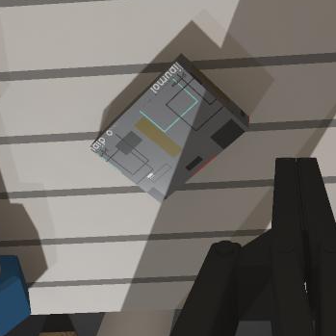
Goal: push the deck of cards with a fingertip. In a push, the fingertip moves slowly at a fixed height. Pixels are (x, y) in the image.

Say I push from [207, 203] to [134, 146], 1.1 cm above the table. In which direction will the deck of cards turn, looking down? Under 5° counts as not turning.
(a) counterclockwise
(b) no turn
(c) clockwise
c
